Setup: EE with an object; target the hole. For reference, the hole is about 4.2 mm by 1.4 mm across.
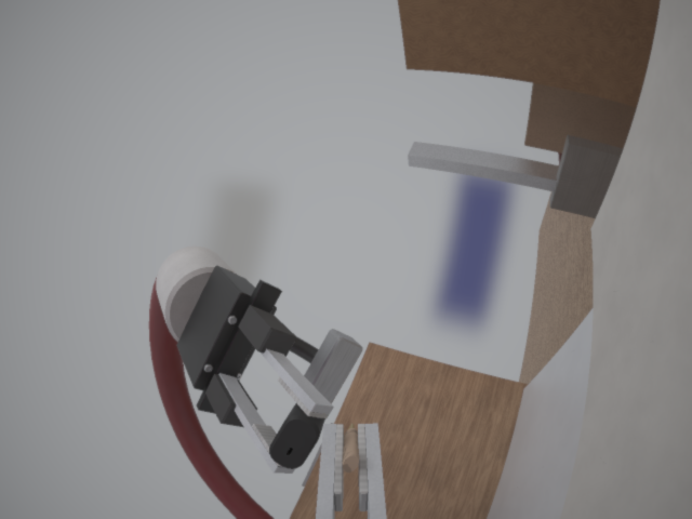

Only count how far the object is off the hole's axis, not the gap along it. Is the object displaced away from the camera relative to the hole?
No

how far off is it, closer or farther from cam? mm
closer, 19.4 mm

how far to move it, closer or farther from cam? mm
farther, 19.4 mm

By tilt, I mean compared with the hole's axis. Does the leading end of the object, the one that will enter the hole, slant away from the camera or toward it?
away

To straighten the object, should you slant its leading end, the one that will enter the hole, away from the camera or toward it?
toward

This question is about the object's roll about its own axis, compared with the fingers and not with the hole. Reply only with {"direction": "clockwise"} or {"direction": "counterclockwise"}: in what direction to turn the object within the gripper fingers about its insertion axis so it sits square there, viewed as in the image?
{"direction": "counterclockwise"}

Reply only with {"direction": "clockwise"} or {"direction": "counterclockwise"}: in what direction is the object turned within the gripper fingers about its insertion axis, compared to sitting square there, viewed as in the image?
{"direction": "clockwise"}

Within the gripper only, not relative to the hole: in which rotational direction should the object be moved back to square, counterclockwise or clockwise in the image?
Counterclockwise

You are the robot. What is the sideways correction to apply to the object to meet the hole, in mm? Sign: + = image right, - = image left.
-20.0 mm

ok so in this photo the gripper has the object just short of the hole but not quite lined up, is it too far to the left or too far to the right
too far to the right
